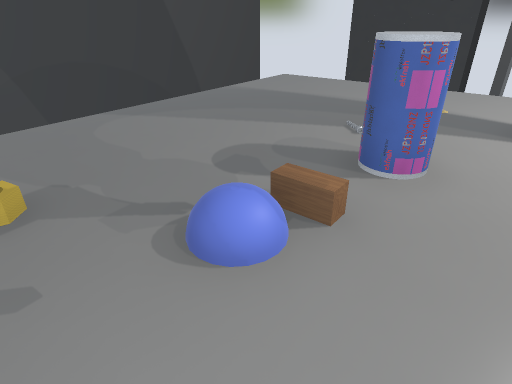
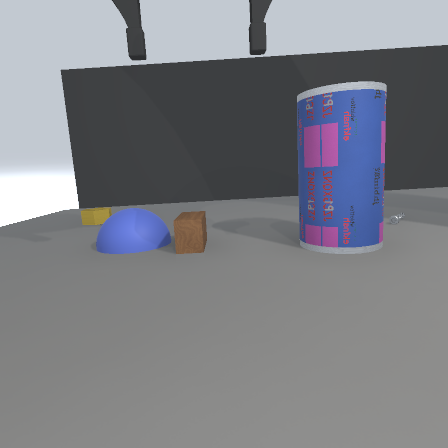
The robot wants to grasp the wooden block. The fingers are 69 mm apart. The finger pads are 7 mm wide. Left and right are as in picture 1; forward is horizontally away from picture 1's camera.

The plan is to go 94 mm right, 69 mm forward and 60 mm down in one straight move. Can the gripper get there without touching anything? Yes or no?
Yes
